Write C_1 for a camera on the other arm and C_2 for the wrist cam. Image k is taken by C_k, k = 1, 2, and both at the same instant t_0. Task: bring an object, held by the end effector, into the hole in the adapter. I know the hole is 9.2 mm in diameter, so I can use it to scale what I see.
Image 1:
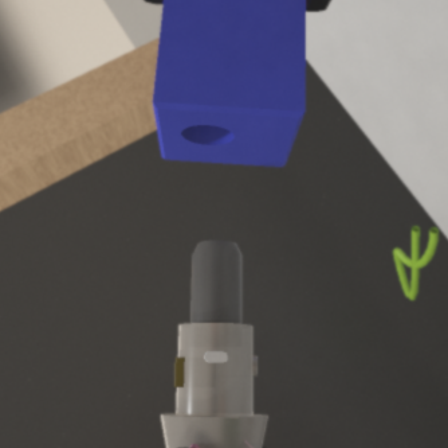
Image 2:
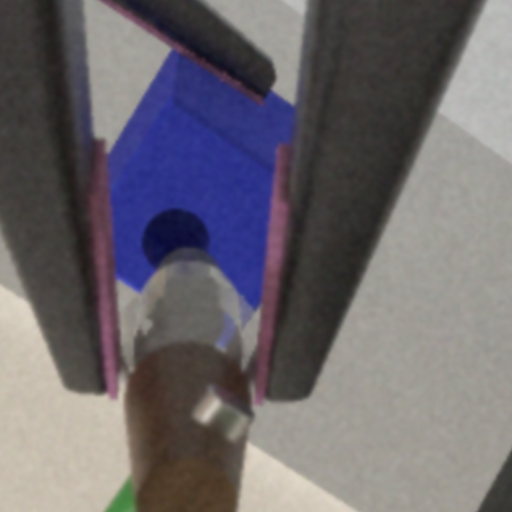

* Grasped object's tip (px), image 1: (217, 244)
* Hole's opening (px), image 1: (207, 135)
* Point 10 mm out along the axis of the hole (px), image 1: (203, 191)
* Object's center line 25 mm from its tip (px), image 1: (214, 411)
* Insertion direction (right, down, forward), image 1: [0.05, -0.93, 0.38]
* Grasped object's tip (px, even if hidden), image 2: (189, 277)
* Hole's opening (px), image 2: (175, 243)
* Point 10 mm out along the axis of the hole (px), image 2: (172, 267)
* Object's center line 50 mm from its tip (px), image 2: (187, 450)
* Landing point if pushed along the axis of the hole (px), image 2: (193, 229)
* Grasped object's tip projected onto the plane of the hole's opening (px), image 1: (223, 138)
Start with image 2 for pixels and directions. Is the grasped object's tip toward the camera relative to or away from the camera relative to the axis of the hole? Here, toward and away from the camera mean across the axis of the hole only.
Toward
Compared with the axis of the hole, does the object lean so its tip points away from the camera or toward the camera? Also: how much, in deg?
Away, 2°
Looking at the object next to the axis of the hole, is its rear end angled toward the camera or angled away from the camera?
Toward
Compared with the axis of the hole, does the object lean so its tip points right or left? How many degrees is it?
Left, 1°
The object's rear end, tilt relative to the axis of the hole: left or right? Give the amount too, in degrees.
Right, 1°
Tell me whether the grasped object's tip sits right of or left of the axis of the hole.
Right
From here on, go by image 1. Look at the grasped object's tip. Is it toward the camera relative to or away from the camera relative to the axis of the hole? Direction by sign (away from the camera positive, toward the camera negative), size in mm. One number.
+1.0
